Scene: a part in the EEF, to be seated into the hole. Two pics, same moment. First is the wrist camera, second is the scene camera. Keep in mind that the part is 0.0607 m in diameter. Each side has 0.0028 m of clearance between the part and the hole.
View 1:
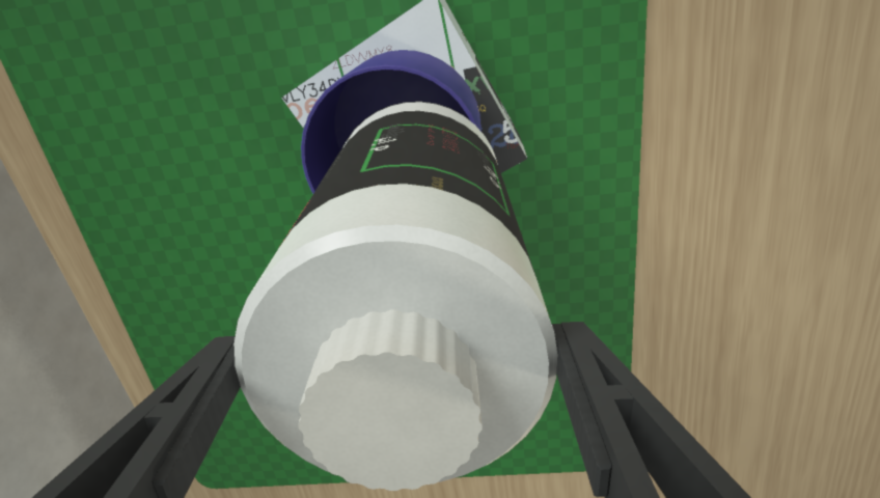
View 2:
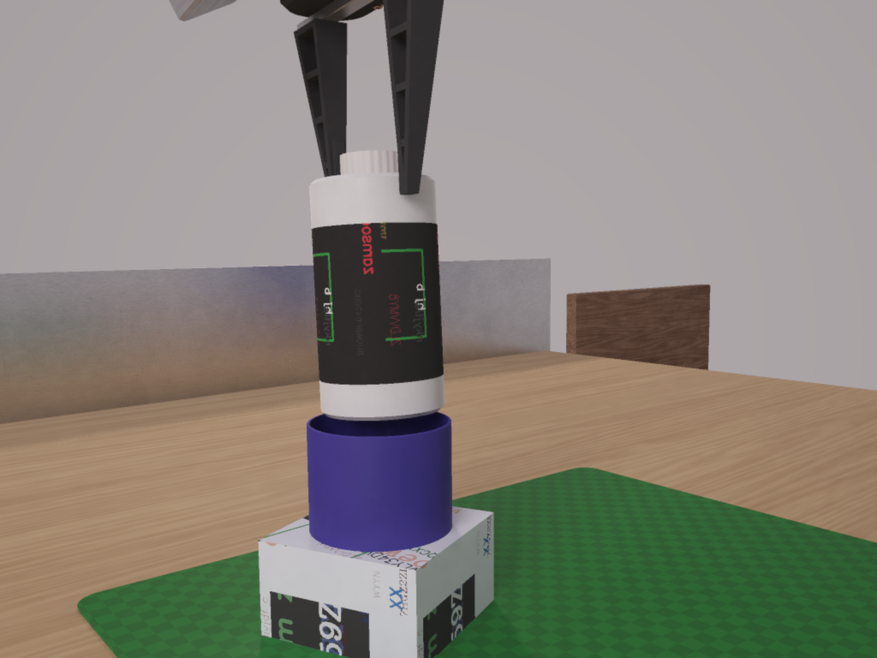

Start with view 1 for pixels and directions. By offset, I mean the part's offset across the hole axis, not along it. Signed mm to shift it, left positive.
12.2 mm
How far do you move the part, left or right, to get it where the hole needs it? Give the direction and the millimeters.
12.2 mm left
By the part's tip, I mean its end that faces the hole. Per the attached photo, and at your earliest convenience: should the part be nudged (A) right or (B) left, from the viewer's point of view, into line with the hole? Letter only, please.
B
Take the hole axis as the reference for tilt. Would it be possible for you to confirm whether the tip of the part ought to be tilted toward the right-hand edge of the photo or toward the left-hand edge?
It ought to be tilted toward the right-hand edge.
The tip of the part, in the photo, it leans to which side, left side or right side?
left
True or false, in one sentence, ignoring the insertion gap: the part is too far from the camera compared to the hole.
True, it is too far from the camera.
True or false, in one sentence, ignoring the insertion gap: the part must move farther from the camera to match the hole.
False, it must not move farther from the camera.
